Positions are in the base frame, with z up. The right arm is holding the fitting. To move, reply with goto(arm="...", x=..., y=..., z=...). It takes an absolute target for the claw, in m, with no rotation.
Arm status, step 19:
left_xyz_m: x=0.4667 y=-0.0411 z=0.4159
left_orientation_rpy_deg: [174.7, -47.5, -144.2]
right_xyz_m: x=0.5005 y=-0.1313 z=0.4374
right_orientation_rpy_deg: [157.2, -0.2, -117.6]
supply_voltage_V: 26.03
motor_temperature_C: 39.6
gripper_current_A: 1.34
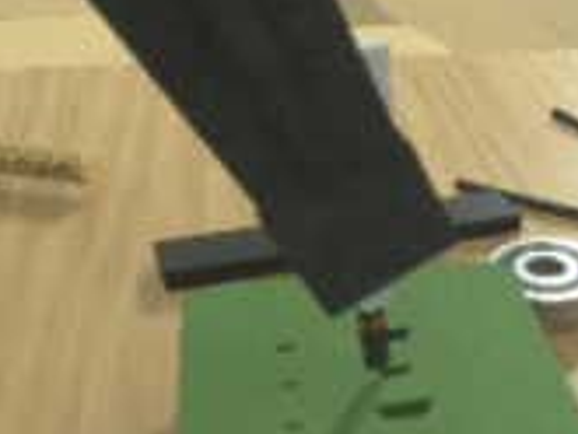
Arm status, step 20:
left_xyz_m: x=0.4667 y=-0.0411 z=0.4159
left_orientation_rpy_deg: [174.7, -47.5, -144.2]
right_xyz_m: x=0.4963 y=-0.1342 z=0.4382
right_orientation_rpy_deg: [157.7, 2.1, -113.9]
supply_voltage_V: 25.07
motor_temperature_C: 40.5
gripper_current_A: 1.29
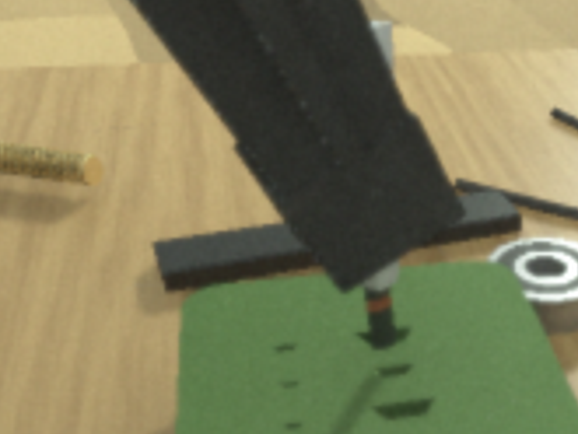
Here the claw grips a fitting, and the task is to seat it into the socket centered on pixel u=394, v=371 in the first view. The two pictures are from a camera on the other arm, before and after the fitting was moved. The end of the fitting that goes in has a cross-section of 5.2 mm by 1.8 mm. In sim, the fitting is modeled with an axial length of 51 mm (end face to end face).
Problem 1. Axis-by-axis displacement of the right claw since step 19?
x=-0.0042 y=-0.0029 z=0.0008

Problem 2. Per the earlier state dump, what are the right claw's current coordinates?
x=0.4963 y=-0.1342 z=0.4382

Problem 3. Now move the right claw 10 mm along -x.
goto(arm="right", x=0.4863, y=-0.1342, z=0.4382)

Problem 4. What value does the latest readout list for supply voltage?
25.07 V
